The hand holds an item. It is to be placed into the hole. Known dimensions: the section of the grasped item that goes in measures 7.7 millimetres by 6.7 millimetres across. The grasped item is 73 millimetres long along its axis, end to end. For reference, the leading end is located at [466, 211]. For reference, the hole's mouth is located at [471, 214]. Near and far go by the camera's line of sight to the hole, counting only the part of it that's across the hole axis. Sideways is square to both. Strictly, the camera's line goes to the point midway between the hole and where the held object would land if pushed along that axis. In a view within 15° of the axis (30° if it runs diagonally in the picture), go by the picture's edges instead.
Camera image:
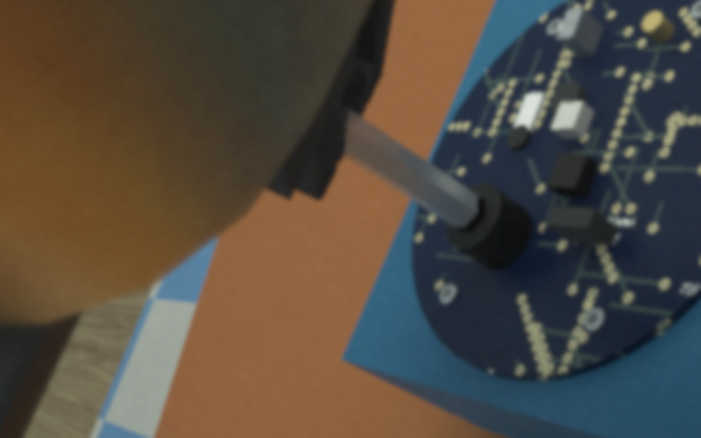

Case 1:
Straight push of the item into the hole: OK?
No. Roll the item 3 degrees anticlockwise, as seen from its back end. Then guide it straight in.

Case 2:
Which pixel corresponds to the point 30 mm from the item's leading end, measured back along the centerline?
[350, 135]

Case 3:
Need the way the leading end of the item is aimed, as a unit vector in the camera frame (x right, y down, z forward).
[0.74, 0.45, 0.50]

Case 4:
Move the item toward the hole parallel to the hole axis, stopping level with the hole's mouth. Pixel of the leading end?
[471, 215]

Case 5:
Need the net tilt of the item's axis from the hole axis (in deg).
0 degrees
